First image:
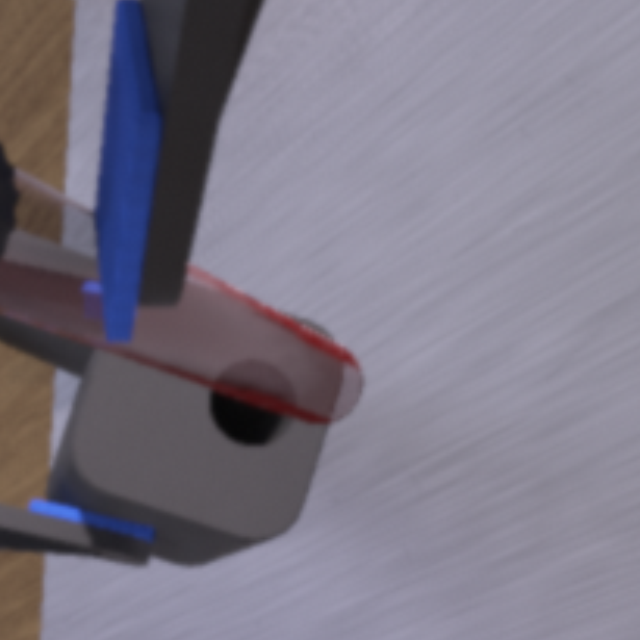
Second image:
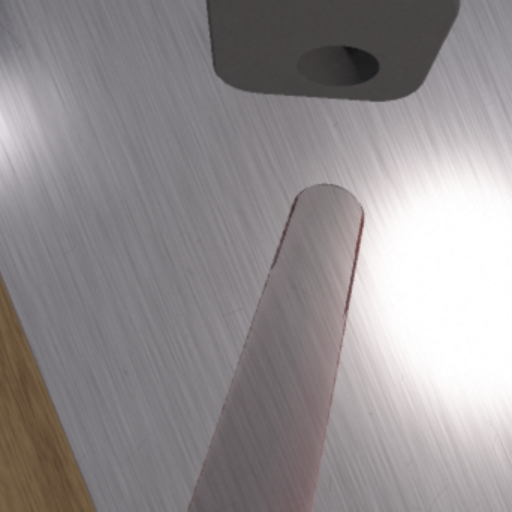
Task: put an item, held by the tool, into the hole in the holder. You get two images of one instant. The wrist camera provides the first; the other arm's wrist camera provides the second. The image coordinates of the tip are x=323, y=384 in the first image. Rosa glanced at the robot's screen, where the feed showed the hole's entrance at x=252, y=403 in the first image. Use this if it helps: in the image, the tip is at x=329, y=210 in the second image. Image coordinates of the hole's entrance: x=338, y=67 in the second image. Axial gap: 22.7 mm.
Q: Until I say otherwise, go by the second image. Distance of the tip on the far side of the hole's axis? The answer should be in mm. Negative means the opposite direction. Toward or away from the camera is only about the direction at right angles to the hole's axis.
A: 5

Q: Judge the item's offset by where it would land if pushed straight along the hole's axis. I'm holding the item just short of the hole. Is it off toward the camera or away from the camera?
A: It's off away from the camera.

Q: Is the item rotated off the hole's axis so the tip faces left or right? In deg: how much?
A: right, 9°

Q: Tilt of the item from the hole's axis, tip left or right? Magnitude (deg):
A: right, 9°

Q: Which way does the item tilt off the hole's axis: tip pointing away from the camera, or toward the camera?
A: away

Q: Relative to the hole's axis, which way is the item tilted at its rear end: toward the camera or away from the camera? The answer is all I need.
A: toward

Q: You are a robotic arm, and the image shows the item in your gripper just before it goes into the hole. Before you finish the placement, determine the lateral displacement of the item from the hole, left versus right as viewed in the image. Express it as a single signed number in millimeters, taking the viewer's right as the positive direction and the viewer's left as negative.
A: -1 mm

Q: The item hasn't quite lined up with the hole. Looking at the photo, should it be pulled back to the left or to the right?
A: It should be pulled back to the right.
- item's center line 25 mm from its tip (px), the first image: x=257, y=355
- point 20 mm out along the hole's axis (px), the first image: x=285, y=375
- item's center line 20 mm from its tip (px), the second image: x=301, y=314
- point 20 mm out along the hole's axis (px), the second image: x=335, y=183
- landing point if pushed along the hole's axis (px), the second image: x=332, y=80
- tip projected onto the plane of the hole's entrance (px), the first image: x=282, y=415

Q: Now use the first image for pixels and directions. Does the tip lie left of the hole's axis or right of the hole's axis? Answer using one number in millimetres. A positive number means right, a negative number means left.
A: 4

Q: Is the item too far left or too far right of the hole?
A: right
